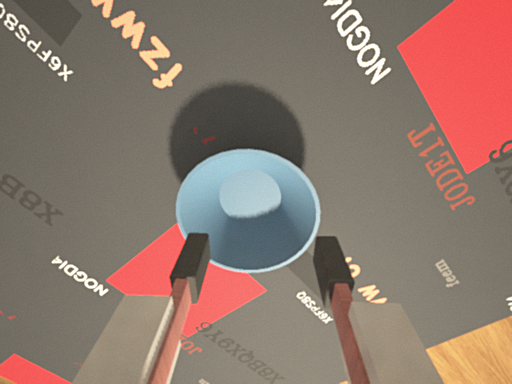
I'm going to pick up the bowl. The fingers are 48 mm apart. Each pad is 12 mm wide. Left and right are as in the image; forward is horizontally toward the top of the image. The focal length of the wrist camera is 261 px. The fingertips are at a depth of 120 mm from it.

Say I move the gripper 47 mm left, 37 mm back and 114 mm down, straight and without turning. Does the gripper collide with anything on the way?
Yes.

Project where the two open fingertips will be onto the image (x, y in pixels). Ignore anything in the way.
[186, 198] and [237, 199]

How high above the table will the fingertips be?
26 mm

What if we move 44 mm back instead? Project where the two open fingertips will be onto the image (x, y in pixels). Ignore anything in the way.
[216, 311] and [305, 314]

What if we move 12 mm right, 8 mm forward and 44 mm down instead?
[243, 188] and [323, 190]

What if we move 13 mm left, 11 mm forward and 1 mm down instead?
[181, 224] and [287, 227]

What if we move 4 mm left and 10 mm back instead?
[204, 261] and [304, 264]

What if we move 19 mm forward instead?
[206, 210] and [318, 212]

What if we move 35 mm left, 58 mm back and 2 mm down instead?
[158, 323] and [242, 326]
